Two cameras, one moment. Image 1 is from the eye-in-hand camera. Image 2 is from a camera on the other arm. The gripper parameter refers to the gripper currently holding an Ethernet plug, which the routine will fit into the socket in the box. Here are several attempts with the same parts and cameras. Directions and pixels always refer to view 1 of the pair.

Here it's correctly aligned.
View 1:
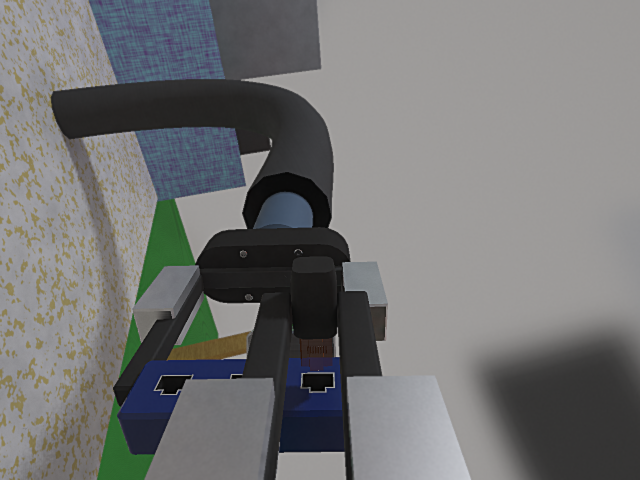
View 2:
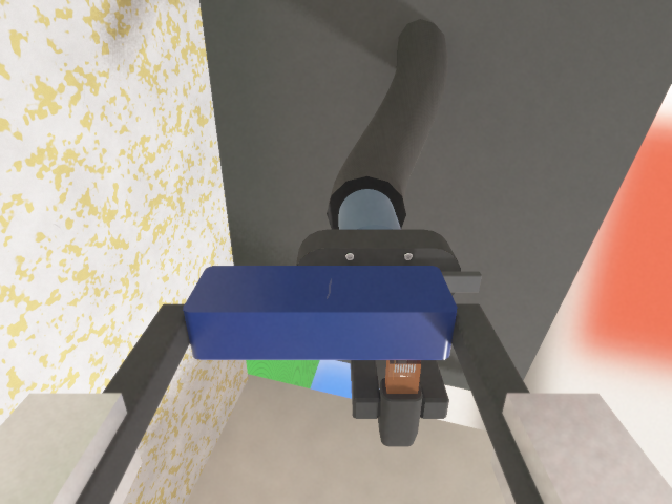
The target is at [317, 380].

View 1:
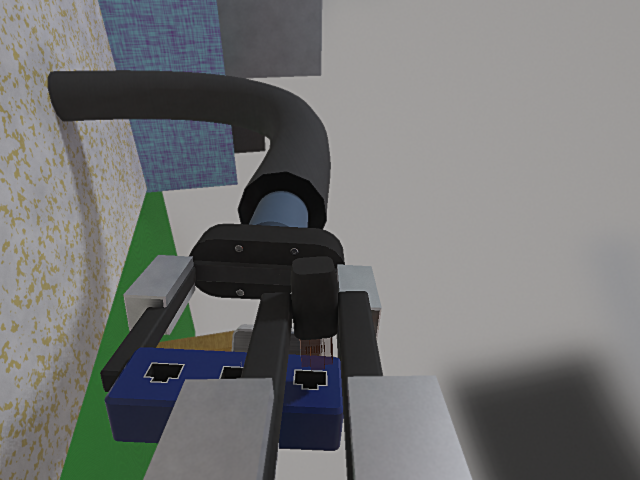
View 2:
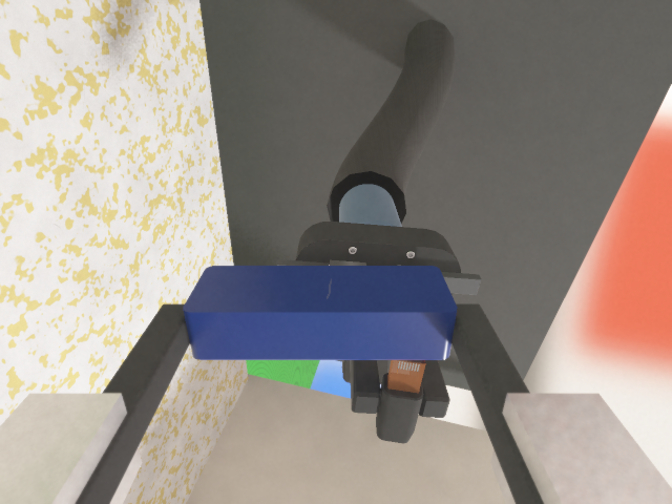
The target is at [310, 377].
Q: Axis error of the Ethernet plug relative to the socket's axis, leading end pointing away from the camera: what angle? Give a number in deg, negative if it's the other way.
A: 2

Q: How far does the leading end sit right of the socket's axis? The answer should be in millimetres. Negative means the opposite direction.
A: 2

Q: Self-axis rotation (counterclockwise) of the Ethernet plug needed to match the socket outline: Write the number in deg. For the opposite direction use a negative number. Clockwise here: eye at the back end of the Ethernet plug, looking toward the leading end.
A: -7

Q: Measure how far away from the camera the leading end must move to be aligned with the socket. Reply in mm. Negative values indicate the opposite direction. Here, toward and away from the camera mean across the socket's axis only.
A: 0
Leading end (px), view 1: [316, 359]
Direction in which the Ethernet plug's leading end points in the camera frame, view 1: [0.02, 0.89, 0.45]

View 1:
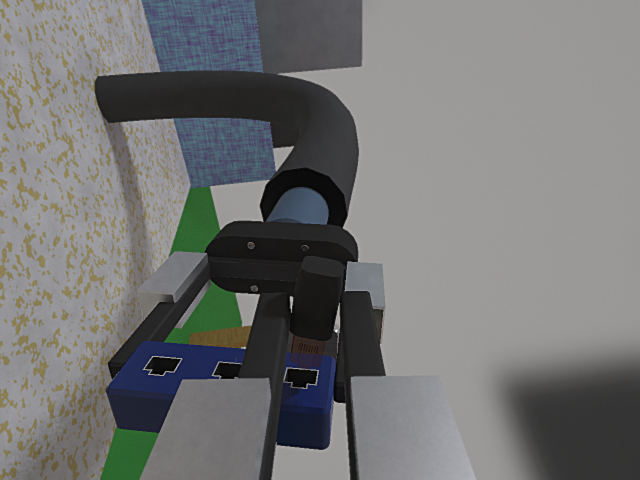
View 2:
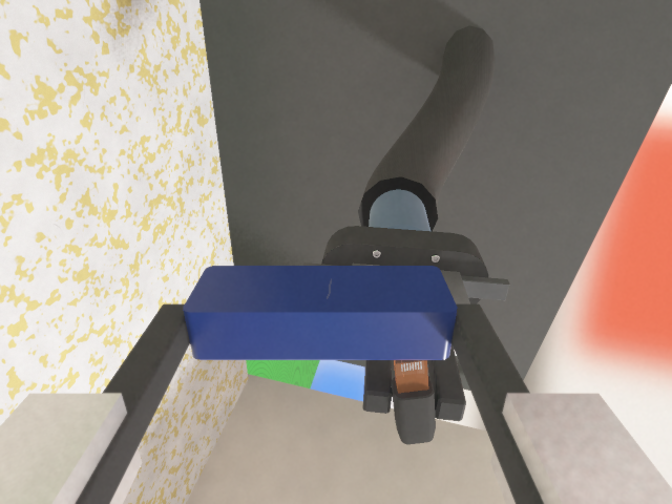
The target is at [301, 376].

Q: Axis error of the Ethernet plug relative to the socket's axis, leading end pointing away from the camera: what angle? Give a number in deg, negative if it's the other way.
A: 2

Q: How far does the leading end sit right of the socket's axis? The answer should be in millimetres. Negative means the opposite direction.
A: 2

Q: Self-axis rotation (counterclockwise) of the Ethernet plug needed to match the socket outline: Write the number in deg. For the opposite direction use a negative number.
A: 1

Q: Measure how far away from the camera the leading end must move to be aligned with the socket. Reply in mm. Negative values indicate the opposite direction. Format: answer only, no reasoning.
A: 0
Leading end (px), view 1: [306, 358]
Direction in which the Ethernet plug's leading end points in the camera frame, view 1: [-0.15, 0.88, 0.45]

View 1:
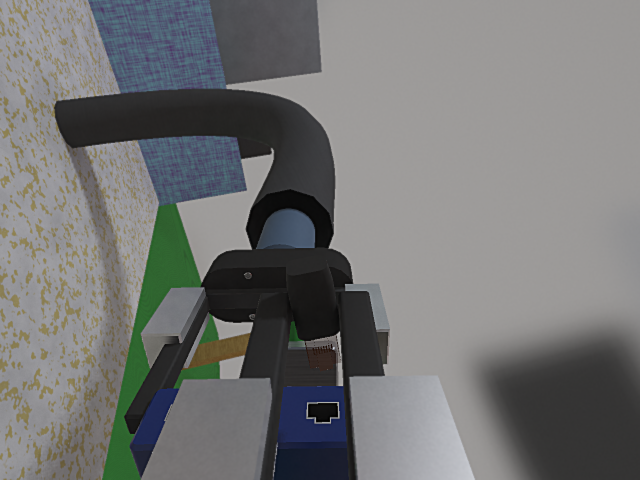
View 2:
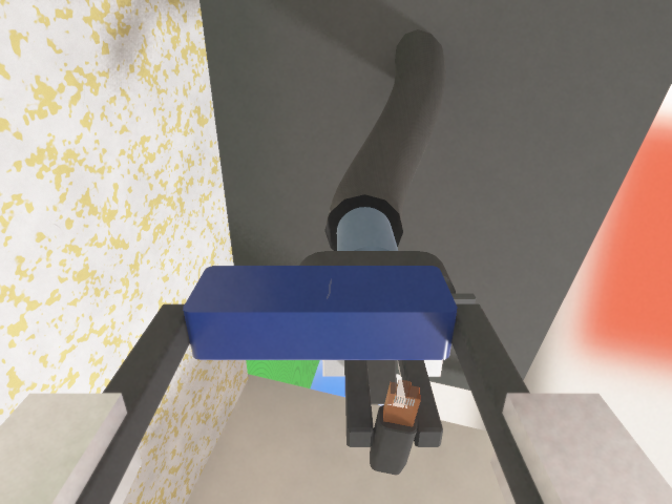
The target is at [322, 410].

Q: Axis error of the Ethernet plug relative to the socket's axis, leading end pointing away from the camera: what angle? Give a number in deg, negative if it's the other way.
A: 0

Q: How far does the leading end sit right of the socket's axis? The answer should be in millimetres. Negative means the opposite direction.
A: 1

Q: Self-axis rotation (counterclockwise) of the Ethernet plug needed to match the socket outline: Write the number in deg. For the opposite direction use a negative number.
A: -7

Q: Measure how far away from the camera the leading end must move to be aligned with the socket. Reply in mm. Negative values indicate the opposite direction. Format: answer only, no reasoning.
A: -1
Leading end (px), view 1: [324, 360]
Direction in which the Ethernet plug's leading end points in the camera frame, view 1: [0.15, 0.89, 0.42]

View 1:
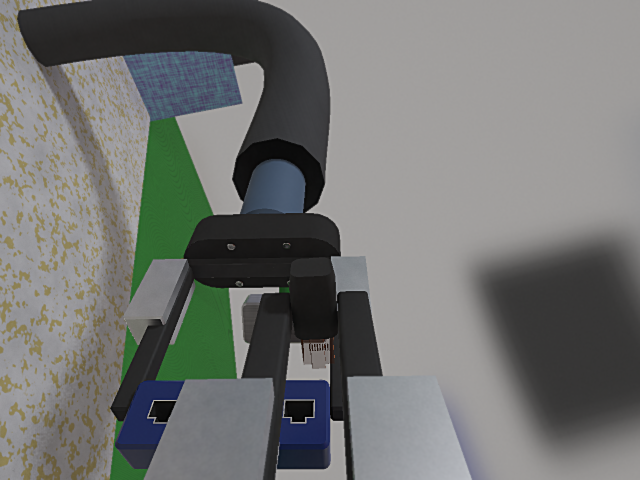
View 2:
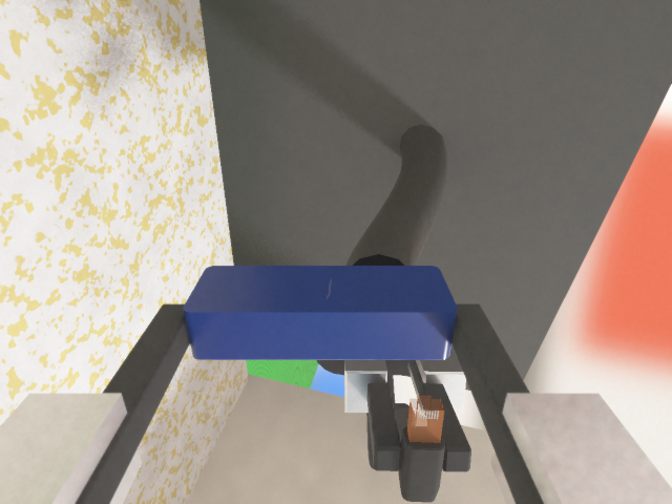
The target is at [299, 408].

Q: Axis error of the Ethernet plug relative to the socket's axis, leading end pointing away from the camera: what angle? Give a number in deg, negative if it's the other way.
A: -10

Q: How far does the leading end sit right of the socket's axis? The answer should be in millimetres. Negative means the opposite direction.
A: 10

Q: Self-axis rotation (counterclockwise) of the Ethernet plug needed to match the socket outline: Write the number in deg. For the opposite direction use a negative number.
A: -1

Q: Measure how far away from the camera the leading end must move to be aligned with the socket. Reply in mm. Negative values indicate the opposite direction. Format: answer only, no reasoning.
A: -4
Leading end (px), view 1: [319, 358]
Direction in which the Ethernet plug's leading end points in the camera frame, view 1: [0.06, 0.87, 0.49]
